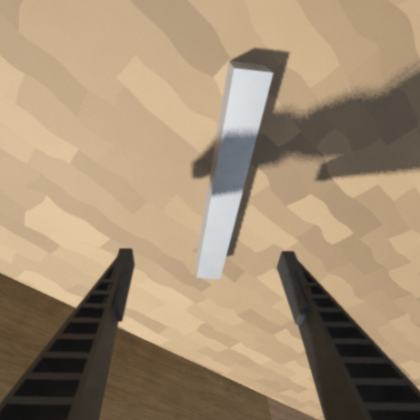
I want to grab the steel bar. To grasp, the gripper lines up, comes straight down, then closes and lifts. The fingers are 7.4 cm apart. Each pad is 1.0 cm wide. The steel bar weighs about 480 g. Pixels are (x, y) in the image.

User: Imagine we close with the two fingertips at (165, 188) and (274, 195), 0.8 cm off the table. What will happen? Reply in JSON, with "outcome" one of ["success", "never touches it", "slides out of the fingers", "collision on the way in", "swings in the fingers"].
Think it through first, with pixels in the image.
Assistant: Way in: clear.
The fingers overlap it by 1.4 cm from their tips.
Width at the pads: 1.8 cm
Once gripped, the pads press on it head-on.
Weight: about 480 g
Center of mass: (223, 191), 0.2 cm horizontally from the middle of where it's gripped
The pads can hold that.
Answer: {"outcome": "success"}
